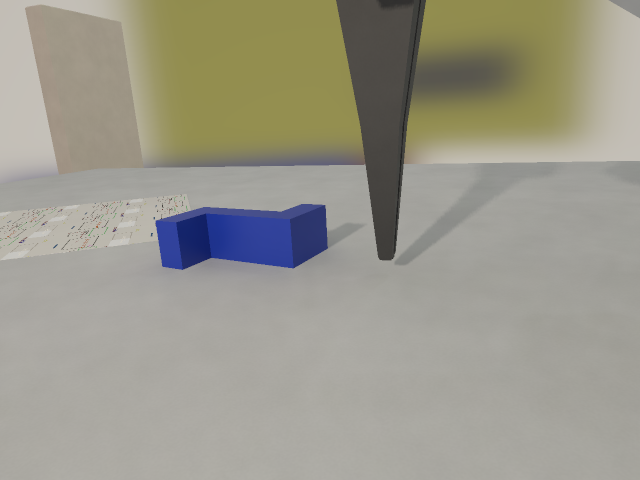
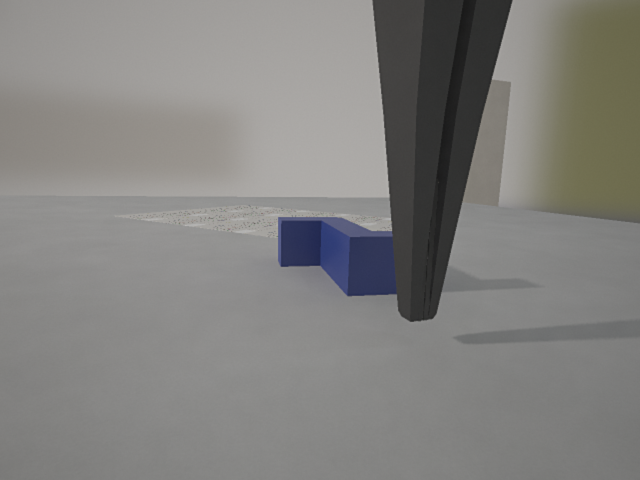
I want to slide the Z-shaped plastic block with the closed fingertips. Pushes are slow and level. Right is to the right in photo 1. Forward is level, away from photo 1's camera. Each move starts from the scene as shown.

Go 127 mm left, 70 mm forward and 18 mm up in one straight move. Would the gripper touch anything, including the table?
Yes.

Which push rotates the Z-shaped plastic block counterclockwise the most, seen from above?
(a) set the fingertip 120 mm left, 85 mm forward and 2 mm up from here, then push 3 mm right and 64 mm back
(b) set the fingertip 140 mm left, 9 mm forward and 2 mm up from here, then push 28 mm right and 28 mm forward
(a)

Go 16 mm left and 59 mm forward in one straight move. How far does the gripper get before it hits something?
All the way

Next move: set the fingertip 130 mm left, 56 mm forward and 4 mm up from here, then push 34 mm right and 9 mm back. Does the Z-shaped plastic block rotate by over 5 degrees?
No.

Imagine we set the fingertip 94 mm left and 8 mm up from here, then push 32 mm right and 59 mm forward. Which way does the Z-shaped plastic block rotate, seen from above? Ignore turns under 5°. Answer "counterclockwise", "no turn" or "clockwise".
counterclockwise

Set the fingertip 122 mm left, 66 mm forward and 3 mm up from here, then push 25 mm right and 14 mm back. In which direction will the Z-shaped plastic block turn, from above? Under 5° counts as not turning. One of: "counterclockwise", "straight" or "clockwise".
straight
